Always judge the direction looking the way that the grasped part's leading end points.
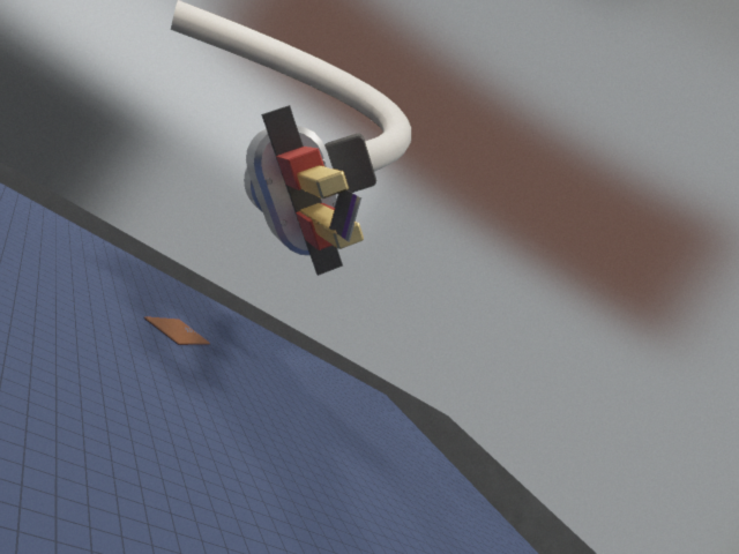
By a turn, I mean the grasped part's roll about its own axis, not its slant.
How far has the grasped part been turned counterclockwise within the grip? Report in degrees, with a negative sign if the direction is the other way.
31
